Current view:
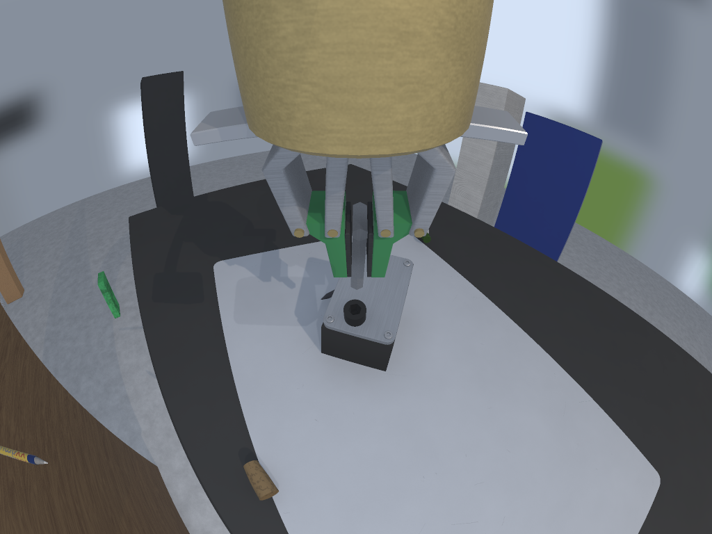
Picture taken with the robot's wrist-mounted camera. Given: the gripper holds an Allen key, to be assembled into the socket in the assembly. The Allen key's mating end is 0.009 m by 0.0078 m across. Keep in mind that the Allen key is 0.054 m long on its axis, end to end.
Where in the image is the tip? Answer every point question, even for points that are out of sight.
[356, 284]
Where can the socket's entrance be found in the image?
[354, 309]
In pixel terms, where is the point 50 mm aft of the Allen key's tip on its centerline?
[359, 228]
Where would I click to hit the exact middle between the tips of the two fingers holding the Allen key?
[359, 260]
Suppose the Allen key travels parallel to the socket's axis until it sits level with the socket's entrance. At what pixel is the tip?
[357, 302]
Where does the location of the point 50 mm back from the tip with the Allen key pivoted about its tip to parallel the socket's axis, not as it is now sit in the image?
[356, 232]
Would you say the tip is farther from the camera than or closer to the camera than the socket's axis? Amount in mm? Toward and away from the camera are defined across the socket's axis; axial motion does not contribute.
Farther, 5.6 mm
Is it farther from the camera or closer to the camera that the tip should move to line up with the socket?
Closer
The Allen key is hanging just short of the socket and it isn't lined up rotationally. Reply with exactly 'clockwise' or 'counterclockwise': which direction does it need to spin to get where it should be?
clockwise
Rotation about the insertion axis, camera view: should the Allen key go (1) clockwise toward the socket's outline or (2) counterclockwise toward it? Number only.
1
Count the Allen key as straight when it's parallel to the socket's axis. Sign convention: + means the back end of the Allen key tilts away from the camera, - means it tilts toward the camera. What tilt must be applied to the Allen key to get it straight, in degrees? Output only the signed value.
-3
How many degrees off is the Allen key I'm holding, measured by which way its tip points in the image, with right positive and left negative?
-2°
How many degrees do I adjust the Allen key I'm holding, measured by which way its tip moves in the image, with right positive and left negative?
2°
